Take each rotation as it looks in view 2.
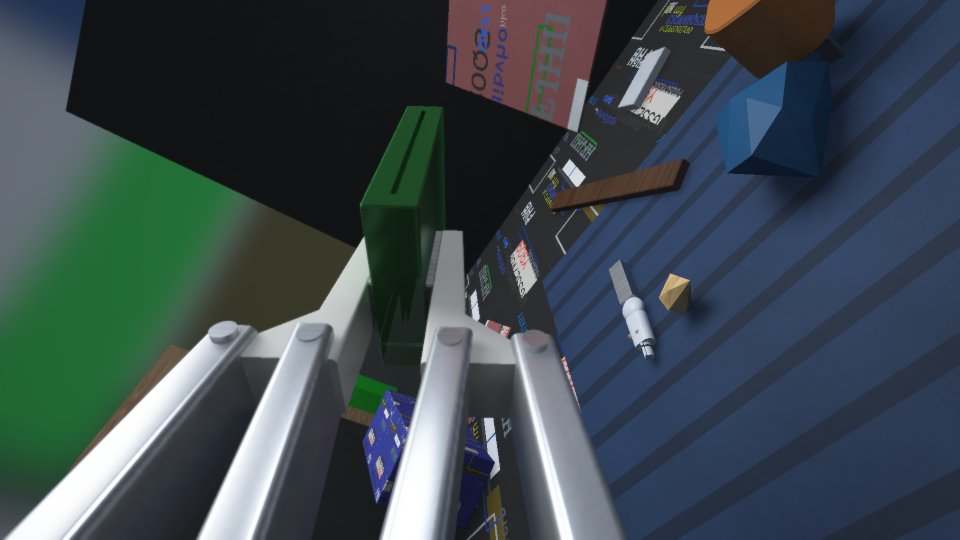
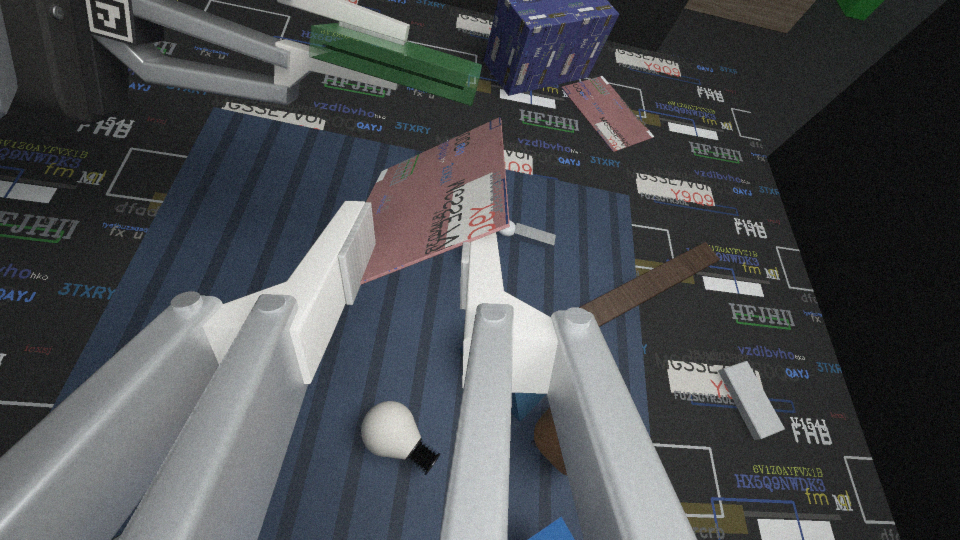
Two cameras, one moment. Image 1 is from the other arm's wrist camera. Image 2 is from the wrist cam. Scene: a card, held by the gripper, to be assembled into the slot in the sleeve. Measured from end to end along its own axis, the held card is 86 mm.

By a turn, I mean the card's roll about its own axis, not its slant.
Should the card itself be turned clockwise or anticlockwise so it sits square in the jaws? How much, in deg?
clockwise, 27°
